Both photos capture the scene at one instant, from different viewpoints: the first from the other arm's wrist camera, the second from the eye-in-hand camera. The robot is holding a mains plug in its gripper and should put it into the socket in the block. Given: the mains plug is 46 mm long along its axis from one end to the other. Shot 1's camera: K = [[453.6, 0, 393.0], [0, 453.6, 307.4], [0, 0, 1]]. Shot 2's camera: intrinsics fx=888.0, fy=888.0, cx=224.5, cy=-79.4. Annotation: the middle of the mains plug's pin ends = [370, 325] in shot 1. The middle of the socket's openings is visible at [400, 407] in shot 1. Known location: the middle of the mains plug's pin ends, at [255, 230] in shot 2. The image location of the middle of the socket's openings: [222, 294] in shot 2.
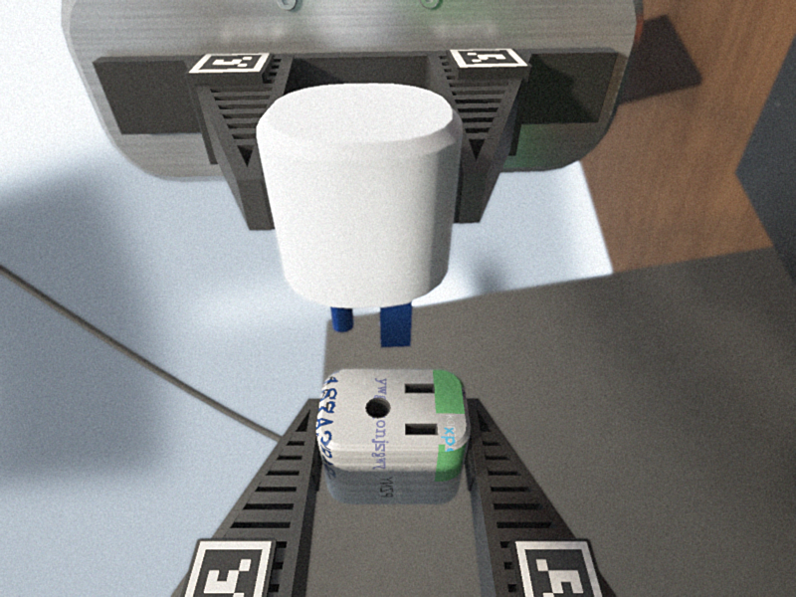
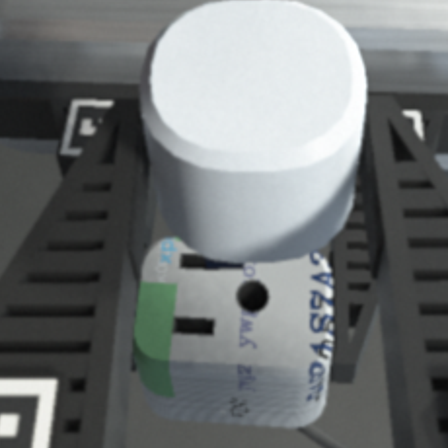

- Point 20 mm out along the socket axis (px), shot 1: [401, 356]
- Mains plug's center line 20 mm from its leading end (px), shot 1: [366, 249]
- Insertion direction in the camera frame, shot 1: [0.00, 0.74, 0.67]
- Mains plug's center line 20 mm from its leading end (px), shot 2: [254, 169]
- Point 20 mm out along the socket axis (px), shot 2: [218, 247]
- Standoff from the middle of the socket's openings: 29 mm
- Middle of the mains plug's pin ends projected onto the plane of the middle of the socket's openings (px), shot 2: [257, 301]
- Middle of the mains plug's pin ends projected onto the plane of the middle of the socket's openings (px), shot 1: [374, 404]
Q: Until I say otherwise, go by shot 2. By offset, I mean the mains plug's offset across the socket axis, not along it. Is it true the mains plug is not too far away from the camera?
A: Yes
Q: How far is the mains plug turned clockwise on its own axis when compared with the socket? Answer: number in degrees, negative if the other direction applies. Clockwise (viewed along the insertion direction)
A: -4
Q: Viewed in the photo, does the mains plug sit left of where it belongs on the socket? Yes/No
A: No
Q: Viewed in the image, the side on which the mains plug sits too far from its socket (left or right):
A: Right
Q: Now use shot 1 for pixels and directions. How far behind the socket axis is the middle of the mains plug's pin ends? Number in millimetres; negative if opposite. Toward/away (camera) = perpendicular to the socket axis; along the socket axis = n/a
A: 1
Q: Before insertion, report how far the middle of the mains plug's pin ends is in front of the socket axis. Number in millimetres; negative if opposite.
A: -1
